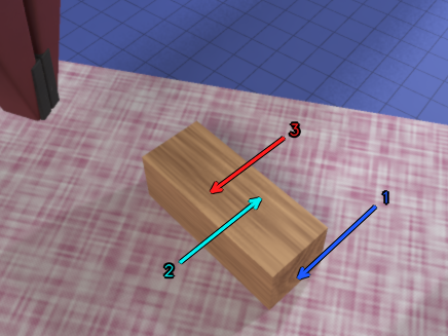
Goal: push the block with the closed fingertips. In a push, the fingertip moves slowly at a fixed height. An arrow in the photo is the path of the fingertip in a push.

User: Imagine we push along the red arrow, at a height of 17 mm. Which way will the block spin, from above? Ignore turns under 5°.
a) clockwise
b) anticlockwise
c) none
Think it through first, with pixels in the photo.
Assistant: The push goes from (283, 138) to (212, 191).
In the photo, it goes mostly left.
The center of mass is at (230, 209).
The push's line passes above the center of mass.
Pushing left, above the center of mass, turns it counterclockwise.
Answer: b
